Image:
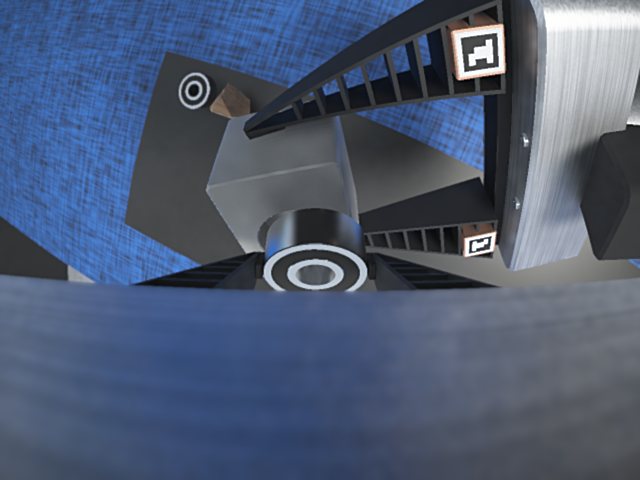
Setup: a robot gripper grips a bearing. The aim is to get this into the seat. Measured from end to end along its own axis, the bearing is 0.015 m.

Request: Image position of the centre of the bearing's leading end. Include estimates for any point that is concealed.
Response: (315,241)
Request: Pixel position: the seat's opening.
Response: (302,240)
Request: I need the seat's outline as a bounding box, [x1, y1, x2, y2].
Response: [258, 210, 346, 264]
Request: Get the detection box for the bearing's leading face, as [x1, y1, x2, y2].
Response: [266, 208, 364, 268]
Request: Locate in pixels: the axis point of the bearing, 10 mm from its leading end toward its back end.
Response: (315,264)
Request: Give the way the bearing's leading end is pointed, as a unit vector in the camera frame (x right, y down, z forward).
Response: [-0.01, -0.79, 0.61]
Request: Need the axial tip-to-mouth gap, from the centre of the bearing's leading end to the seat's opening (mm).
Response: 10.0
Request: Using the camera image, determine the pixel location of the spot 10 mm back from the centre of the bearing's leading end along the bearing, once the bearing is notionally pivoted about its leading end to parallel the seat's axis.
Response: (315,264)
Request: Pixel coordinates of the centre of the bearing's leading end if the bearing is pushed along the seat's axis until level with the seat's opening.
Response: (315,220)
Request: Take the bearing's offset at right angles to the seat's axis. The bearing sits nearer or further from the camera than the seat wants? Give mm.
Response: Nearer, 12.5 mm.
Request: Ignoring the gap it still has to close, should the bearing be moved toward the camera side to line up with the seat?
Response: No
